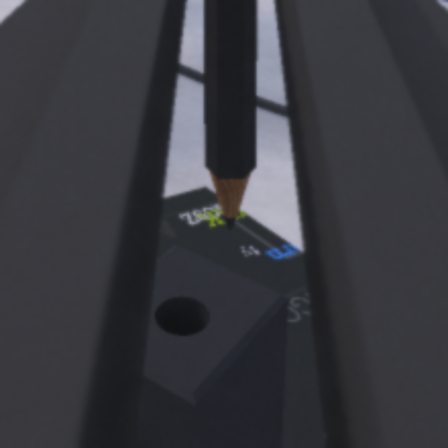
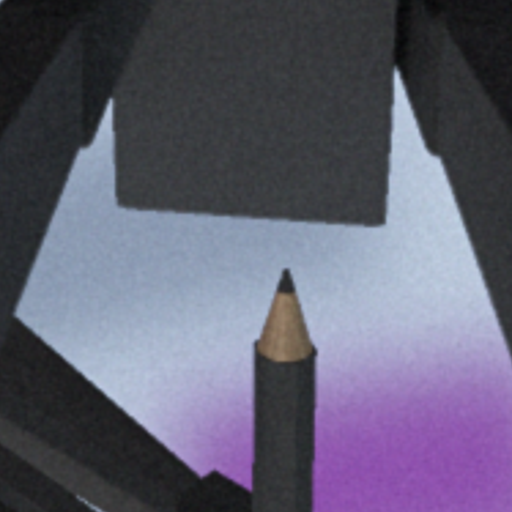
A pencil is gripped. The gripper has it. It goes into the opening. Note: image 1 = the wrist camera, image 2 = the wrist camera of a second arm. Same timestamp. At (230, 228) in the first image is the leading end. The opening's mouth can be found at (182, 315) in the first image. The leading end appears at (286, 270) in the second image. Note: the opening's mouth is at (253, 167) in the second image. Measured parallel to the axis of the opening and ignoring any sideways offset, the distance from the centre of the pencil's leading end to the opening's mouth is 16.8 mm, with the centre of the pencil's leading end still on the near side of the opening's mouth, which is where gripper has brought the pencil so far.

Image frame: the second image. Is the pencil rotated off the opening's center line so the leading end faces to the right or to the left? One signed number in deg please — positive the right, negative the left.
0

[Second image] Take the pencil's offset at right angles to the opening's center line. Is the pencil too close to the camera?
No.

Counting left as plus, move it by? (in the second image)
3.8 mm

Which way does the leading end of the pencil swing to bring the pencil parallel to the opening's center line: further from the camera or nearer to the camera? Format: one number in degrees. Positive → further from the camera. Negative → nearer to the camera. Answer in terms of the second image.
-2

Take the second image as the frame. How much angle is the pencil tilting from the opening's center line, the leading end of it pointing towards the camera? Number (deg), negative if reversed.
-2
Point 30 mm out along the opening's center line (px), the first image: (185, 145)
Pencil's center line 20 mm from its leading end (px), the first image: (230, 108)
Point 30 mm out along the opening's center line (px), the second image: (253, 394)
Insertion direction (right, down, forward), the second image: [-0.01, -0.94, -0.34]
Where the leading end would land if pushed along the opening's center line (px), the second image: (287, 143)
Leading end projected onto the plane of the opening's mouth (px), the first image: (227, 322)

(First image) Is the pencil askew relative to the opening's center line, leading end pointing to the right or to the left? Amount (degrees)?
2° right
